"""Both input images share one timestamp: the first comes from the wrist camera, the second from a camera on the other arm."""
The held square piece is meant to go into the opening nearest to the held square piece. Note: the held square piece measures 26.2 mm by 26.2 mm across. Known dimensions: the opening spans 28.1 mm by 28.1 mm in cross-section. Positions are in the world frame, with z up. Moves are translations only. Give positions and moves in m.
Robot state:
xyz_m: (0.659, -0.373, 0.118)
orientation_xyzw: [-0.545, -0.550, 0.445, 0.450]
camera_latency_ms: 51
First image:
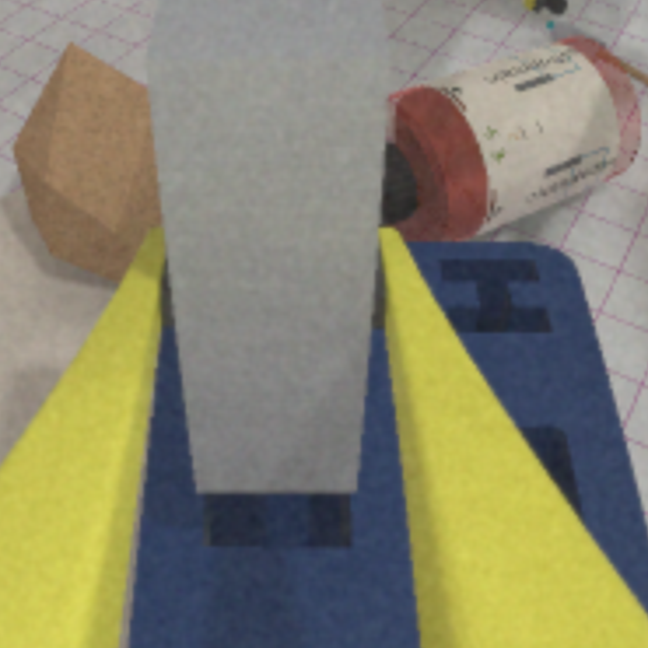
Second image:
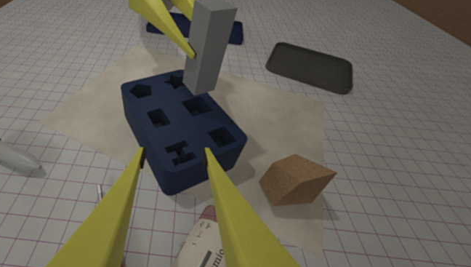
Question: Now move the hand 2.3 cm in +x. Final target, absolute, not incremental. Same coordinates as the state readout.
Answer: (0.682, -0.373, 0.118)
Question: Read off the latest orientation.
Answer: [-0.545, -0.550, 0.445, 0.450]
